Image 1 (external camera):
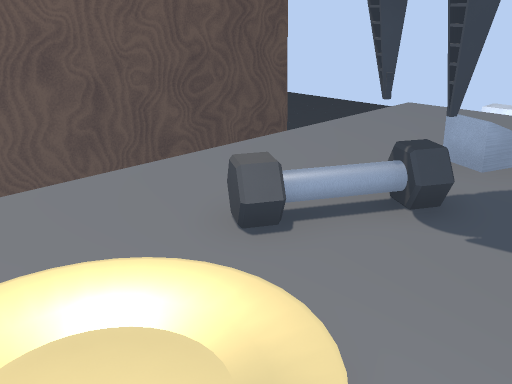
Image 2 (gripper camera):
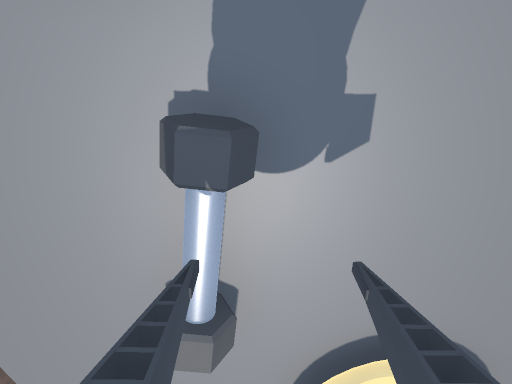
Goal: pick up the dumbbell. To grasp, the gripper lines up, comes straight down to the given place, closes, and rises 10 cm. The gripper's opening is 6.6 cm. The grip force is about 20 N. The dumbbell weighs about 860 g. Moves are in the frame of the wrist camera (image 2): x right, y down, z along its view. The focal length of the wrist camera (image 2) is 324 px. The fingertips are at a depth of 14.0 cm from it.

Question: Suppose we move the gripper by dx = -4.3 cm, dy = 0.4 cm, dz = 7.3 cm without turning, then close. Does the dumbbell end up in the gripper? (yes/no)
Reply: yes

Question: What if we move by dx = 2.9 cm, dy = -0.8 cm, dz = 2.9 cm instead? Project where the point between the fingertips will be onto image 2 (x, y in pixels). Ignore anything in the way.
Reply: (327, 237)

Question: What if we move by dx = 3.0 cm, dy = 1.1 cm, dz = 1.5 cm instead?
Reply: (336, 281)

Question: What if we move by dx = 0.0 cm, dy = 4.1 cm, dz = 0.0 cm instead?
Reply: (275, 360)

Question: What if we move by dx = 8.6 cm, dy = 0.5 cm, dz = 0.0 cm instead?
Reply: (475, 276)

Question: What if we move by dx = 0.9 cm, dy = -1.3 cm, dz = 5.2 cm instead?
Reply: (286, 222)

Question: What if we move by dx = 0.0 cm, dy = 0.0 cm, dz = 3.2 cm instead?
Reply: (272, 251)

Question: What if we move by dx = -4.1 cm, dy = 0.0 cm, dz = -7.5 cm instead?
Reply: (94, 351)

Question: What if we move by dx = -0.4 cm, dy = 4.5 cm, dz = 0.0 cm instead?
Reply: (267, 369)
